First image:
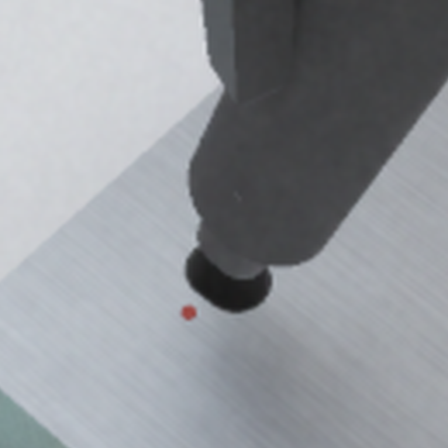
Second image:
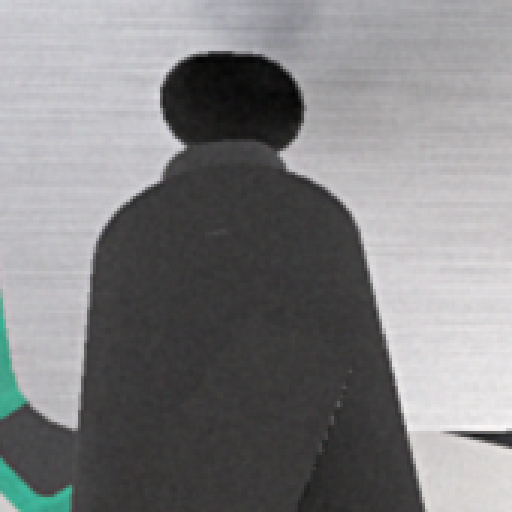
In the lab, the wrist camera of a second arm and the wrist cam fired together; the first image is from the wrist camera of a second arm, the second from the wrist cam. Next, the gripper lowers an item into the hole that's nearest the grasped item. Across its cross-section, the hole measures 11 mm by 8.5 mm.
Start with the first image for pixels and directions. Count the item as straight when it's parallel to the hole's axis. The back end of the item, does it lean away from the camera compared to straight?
No
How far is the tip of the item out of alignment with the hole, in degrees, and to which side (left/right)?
11.3 degrees, left
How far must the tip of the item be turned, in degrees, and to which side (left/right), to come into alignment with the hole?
11.3 degrees, right
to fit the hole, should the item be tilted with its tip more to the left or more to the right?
right
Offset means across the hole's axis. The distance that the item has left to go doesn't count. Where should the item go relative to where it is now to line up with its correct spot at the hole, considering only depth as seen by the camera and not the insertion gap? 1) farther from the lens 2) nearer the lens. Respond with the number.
1
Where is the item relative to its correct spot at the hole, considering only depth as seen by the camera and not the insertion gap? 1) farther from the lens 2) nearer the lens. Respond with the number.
2
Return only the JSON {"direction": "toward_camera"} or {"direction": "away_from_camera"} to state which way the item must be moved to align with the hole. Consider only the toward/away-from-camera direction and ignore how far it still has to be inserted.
{"direction": "away_from_camera"}
